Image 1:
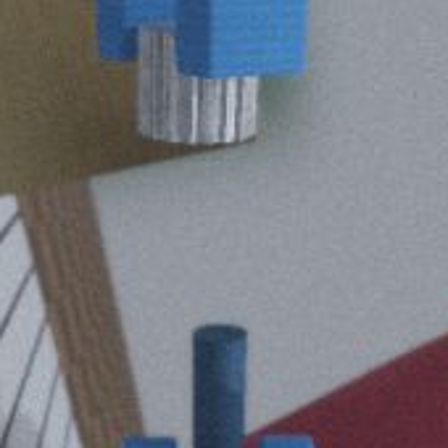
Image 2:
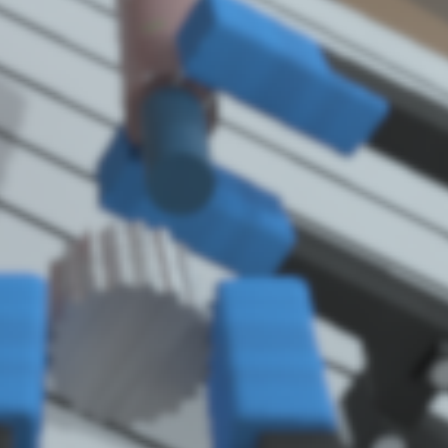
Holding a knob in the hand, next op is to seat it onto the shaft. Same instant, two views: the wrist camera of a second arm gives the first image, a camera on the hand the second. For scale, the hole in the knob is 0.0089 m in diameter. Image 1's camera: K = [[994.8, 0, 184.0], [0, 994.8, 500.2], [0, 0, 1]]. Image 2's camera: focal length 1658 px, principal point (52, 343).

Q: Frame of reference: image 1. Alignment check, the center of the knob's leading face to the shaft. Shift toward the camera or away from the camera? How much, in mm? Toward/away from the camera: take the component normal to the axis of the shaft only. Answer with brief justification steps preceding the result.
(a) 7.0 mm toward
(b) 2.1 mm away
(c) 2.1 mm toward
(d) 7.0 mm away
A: Image 1: leading end at (195, 131), shaft at (220, 332)
Image 2: leading end at (121, 292), shaft at (181, 184)
Let g be the gap along the axis, d the offset away from image 1's camera, and s the offset to the right in image 1
s ≈ -4.0 mm
In image 1 it looks 29.2 mm out along the axis: 0.94 g + 0.34 d = 29.2
In image 2 it looks -8.0 mm across the axis (right is positive): -0.78 d + 0.63 s = -8.0
Solving: g = 28.5 mm, d = 7.0 mm
Final answer: a
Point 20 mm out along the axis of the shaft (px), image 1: (222, 201)
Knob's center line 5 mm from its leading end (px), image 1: (196, 95)
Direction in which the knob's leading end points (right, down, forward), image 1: [-0.02, 0.85, 0.52]
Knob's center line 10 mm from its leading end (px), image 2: (127, 337)
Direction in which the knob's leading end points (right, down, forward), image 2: [-0.03, -0.49, 0.87]
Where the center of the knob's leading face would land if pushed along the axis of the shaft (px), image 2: (115, 184)
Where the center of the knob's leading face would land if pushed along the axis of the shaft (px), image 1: (194, 317)
